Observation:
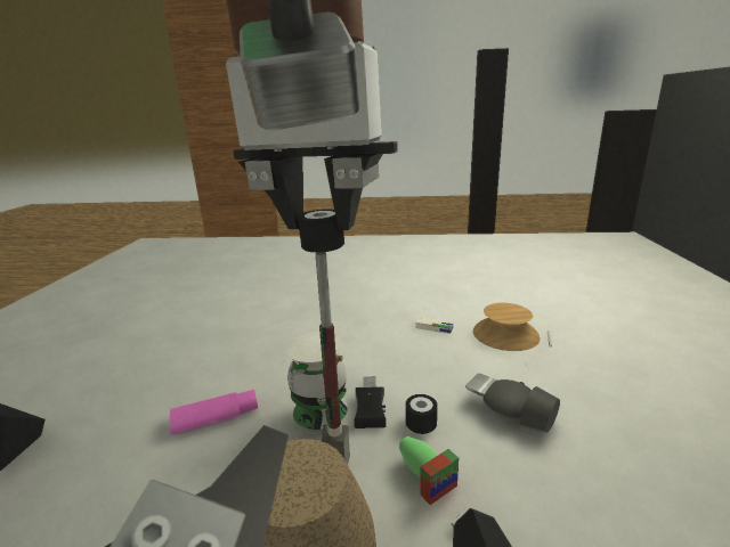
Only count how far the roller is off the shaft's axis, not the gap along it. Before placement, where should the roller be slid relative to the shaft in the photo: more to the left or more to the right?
It should be slid more to the left.
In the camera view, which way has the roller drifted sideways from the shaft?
To the right
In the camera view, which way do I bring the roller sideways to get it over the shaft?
To the left
